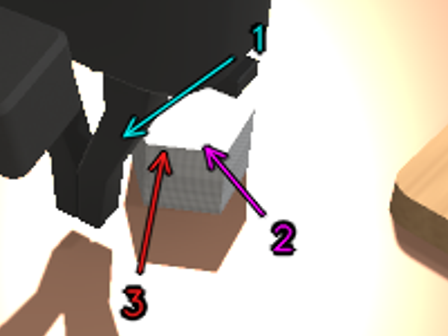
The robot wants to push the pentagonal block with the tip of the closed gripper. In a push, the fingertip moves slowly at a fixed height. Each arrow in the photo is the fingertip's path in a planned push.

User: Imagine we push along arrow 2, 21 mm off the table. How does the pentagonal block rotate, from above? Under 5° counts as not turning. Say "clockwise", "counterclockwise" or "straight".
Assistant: straight
